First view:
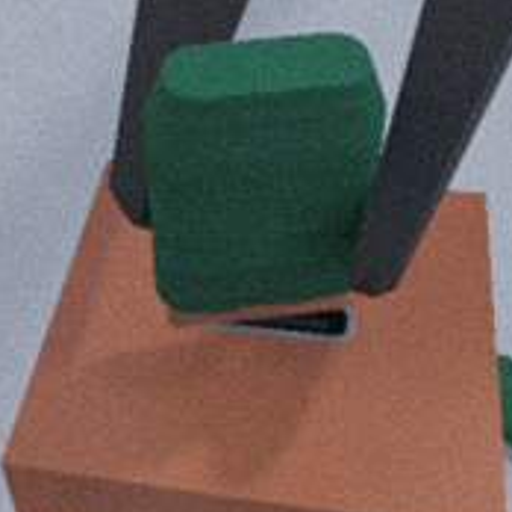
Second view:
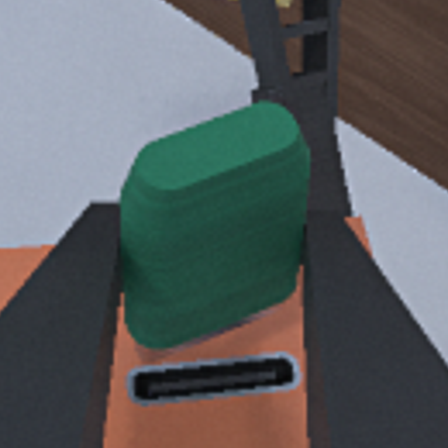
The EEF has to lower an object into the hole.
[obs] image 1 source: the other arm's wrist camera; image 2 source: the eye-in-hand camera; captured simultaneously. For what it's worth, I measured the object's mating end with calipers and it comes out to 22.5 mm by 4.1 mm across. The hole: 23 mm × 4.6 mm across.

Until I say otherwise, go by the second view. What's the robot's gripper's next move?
Tilt the object's rear end 3 degrees to the right, pivoting on its tip. Roll it 18 degrees clockwise, as seen from its rear end. Shift the object 1.5 mm to the right and 4.2 mm toward the viewer. Then slide it straight in.
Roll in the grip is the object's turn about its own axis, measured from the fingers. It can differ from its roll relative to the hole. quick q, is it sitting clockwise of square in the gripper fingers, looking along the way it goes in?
no
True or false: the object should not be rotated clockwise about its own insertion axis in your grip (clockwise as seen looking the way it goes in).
False
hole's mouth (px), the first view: (260, 313)
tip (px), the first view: (256, 305)
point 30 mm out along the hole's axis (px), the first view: (257, 144)
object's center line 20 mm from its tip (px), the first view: (261, 196)
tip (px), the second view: (210, 326)
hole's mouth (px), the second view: (213, 379)
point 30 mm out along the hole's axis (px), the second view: (231, 260)
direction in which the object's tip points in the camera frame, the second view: [-0.02, 0.76, 0.65]
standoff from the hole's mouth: 7.2 mm
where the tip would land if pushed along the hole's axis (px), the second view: (207, 352)
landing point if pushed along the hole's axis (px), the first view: (257, 341)
